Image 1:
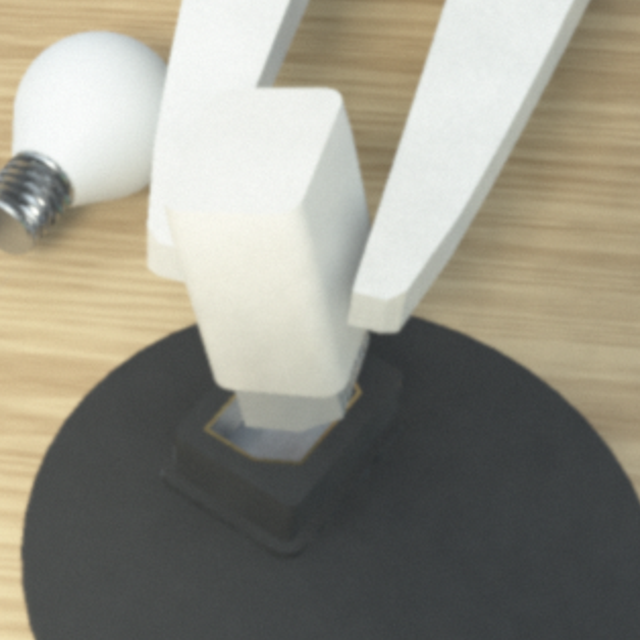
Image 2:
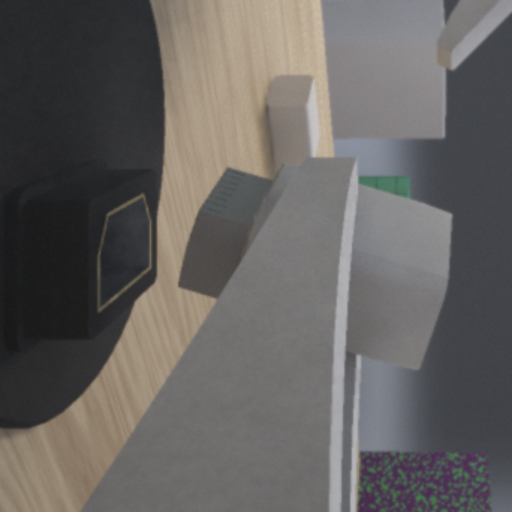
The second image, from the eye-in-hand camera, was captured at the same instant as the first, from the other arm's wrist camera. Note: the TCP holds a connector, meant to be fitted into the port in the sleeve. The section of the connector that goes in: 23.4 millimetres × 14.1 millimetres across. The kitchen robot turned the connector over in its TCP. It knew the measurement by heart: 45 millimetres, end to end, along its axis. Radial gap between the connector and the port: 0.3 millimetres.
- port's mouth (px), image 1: [289, 403]
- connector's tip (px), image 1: [311, 375]
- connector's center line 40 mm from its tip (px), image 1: [260, 177]
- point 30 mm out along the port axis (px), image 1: [305, 287]
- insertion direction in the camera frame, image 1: [0.05, 0.62, 0.79]
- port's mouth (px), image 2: [126, 245]
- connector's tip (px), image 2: [206, 218]
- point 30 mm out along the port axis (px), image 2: [286, 245]
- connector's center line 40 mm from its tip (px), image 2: [409, 279]
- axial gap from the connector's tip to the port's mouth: 14.4 mm
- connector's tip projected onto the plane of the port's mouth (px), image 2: [131, 218]
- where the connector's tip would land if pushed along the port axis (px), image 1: [303, 427]

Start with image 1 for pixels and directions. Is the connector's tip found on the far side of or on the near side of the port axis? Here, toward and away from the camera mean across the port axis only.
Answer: near side

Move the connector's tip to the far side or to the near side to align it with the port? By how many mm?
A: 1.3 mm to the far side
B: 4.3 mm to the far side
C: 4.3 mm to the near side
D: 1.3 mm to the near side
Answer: B

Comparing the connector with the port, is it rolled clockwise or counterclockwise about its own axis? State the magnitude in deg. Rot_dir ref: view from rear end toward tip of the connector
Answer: counterclockwise, 19°

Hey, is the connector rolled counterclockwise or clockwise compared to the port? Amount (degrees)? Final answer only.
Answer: counterclockwise, 19°

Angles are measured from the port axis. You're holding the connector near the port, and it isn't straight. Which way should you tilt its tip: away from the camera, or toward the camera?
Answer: away

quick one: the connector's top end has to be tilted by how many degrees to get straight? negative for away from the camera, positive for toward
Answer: +7°

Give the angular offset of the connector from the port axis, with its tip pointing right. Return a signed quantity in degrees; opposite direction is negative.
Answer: 16

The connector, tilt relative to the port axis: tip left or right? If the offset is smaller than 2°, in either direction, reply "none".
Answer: right

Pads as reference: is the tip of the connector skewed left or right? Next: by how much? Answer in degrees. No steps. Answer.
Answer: right, 16°
